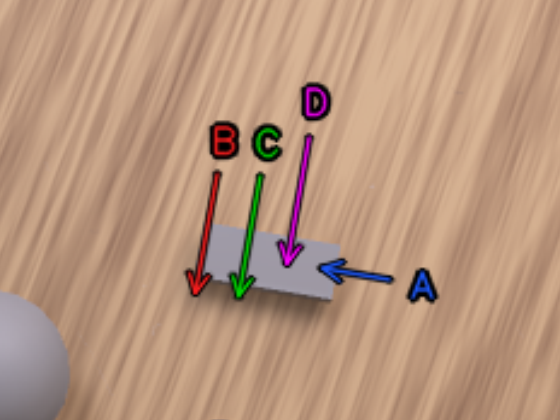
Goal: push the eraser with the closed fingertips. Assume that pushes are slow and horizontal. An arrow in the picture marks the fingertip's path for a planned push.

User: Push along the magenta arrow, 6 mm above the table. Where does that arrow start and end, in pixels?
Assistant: From (309, 136) to (287, 263)

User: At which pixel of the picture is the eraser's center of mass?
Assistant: (268, 262)

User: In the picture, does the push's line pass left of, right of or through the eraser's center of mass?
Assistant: Right of it

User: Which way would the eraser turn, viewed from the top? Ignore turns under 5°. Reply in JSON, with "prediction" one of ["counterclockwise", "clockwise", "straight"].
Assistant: {"prediction": "clockwise"}
